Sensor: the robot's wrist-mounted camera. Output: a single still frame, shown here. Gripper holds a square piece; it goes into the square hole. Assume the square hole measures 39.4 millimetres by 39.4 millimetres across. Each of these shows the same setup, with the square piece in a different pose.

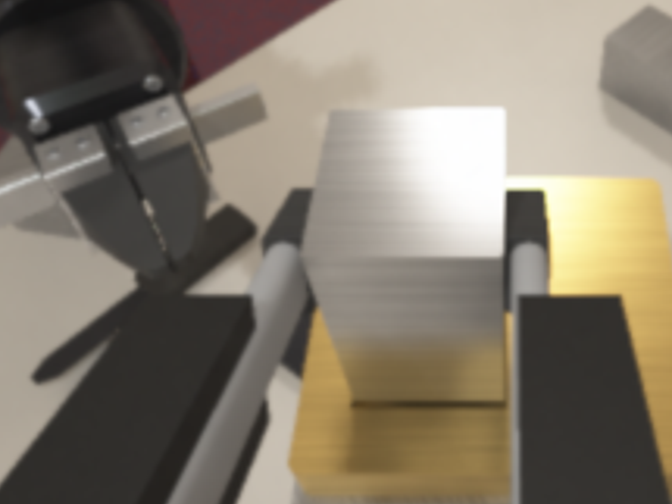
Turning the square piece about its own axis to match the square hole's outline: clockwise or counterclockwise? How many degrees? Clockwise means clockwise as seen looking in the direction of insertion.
0 degrees

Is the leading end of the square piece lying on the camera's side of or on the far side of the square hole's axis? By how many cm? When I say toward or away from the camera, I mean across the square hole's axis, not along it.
0.00 cm

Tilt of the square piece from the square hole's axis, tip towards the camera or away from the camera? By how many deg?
0 degrees

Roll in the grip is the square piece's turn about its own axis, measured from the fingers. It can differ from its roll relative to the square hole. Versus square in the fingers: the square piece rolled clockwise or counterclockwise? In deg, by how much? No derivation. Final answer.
0 degrees

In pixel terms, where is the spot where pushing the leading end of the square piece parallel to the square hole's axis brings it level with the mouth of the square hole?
(434, 336)

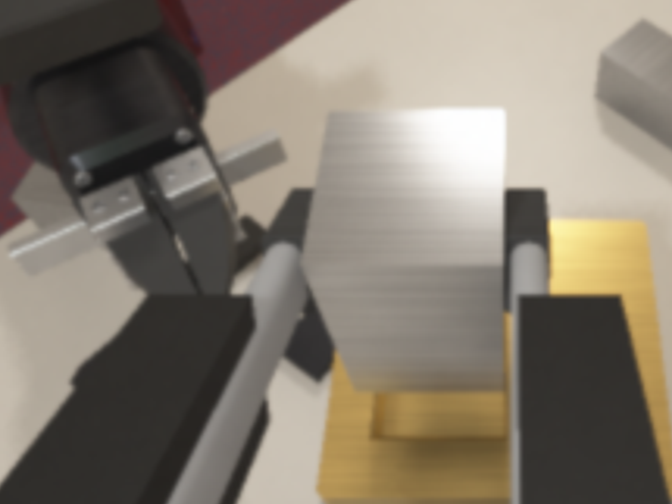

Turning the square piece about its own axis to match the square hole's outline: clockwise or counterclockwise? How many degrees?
0 degrees

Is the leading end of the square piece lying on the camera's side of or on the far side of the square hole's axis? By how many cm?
0.01 cm to the far side

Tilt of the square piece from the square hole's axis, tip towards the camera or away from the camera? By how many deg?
0 degrees

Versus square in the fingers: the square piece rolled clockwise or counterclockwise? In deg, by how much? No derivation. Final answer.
0 degrees

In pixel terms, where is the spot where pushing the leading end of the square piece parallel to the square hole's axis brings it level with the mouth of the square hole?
(442, 372)

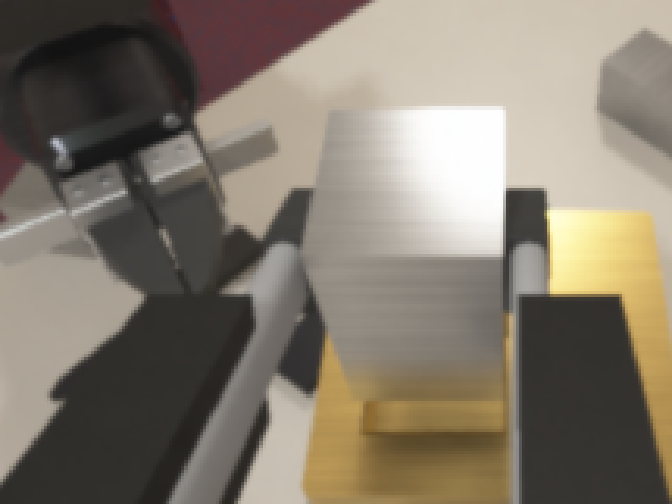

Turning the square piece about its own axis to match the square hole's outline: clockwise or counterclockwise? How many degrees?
0 degrees

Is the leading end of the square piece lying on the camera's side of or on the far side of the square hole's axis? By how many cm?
0.00 cm

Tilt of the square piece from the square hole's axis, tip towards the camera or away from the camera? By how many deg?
0 degrees

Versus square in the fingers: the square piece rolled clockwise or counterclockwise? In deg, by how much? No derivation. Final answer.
0 degrees

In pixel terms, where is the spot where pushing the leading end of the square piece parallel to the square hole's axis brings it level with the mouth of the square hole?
(438, 364)

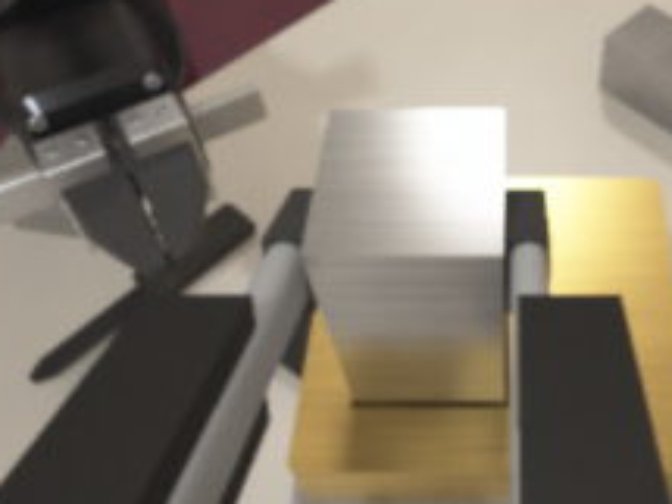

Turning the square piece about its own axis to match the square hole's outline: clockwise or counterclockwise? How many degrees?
0 degrees

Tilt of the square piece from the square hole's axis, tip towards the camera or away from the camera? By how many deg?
0 degrees

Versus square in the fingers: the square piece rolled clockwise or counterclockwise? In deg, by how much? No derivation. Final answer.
0 degrees

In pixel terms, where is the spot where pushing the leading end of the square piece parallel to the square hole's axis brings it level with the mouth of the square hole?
(434, 335)

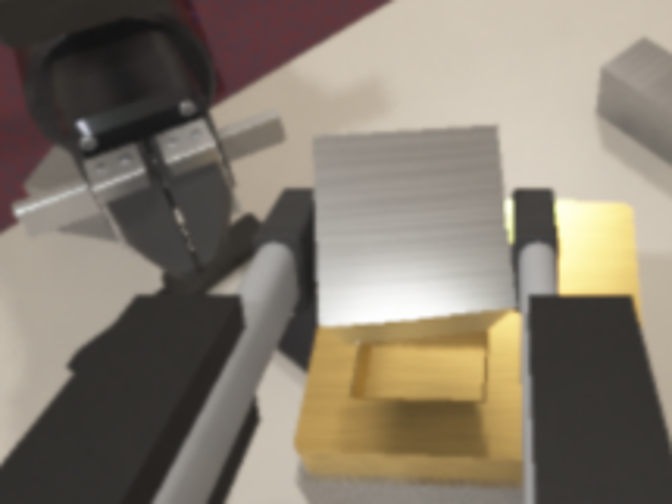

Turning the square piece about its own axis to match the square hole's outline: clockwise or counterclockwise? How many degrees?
9 degrees clockwise

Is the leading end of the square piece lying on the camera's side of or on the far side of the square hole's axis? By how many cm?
0.38 cm to the far side

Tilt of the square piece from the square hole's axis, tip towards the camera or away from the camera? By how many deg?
26 degrees away

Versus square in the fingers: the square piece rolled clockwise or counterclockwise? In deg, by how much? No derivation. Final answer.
6 degrees counterclockwise

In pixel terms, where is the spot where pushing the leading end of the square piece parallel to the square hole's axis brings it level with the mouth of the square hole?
(423, 327)

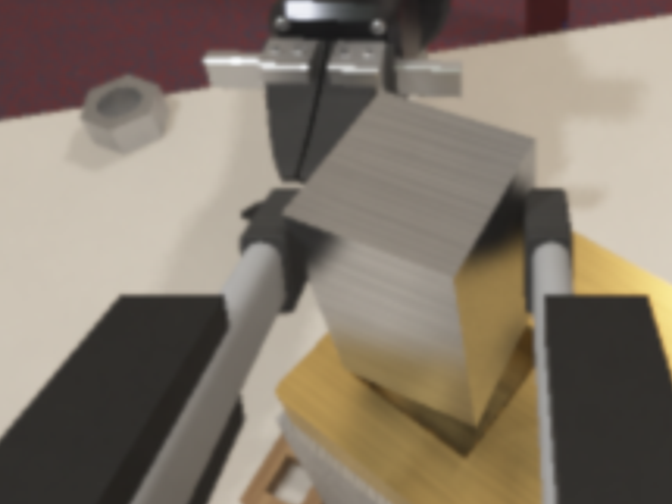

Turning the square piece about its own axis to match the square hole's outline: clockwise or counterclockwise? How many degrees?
11 degrees clockwise

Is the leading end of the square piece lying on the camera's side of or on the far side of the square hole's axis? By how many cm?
0.19 cm to the far side

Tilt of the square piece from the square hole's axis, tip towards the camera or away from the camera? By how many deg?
1 degree towards

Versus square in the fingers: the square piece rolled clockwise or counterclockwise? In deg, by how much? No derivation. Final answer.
24 degrees clockwise

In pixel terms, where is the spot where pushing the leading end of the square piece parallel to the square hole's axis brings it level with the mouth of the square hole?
(445, 351)

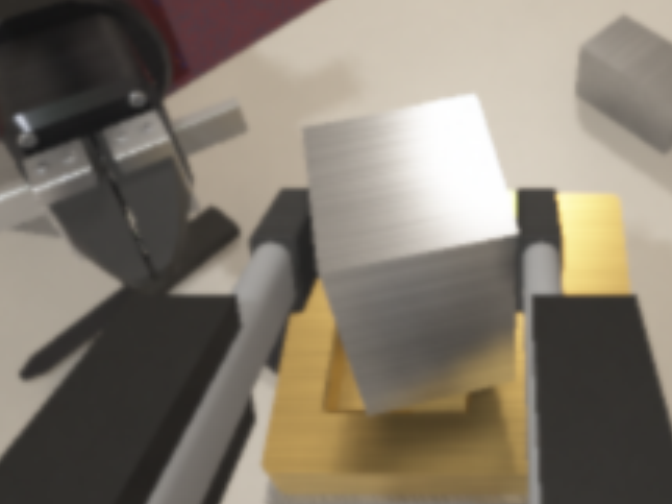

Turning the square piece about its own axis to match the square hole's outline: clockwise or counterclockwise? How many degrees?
14 degrees clockwise

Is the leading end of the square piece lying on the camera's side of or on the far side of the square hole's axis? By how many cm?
0.67 cm to the camera's side

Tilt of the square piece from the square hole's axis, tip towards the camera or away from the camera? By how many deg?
1 degree towards

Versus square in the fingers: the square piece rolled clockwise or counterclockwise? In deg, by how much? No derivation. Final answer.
14 degrees counterclockwise

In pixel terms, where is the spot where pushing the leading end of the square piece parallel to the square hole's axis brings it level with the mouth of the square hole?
(432, 359)

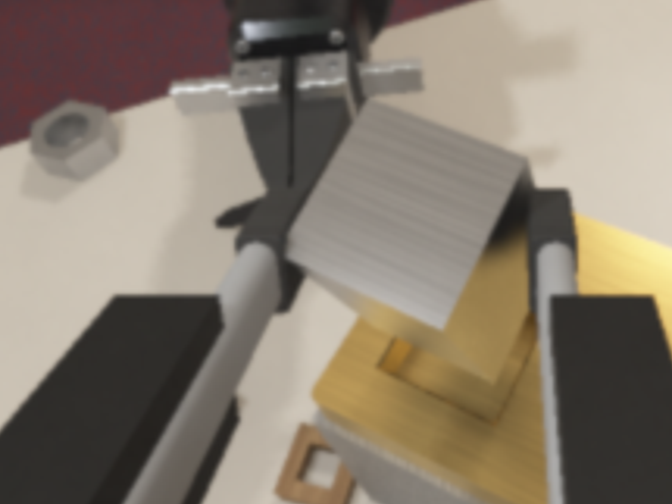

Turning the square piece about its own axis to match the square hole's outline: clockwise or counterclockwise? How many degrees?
0 degrees

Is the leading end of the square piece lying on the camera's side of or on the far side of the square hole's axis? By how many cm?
0.17 cm to the far side

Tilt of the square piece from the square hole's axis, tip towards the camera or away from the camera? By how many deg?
10 degrees away

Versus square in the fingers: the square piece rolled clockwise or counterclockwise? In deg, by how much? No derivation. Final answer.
25 degrees clockwise

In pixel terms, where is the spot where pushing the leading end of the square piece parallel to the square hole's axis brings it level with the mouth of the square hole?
(470, 330)
